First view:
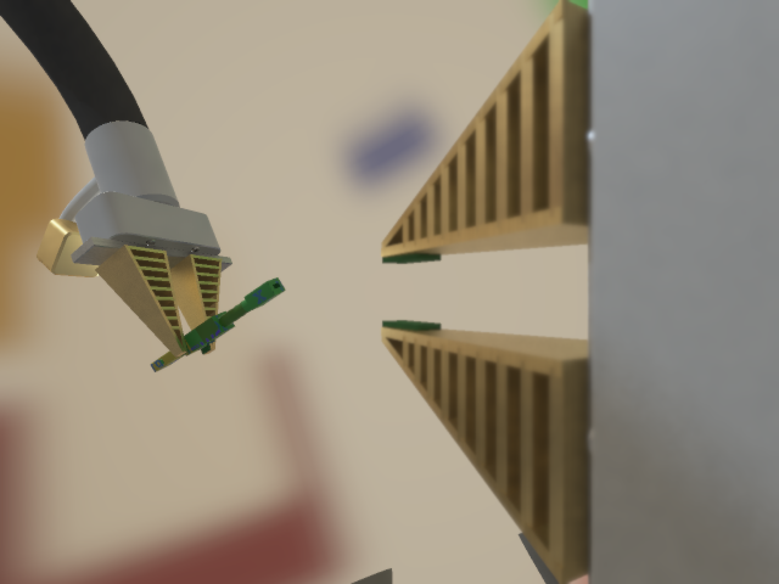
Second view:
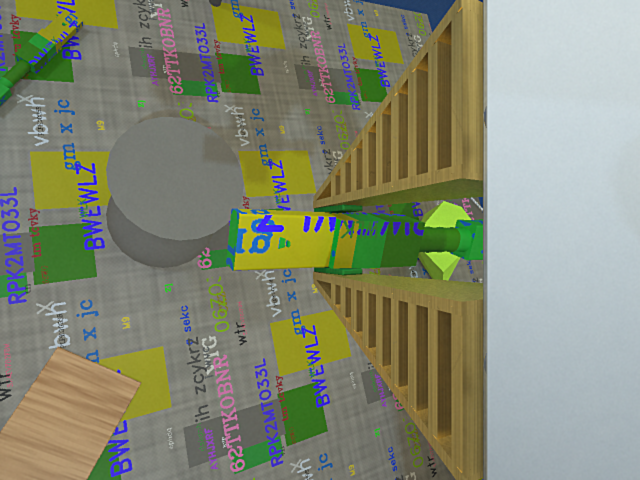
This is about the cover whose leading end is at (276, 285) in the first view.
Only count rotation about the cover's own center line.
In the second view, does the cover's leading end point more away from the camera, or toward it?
Away
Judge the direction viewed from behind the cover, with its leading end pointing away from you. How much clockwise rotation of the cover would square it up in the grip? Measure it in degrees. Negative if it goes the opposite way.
-16.8
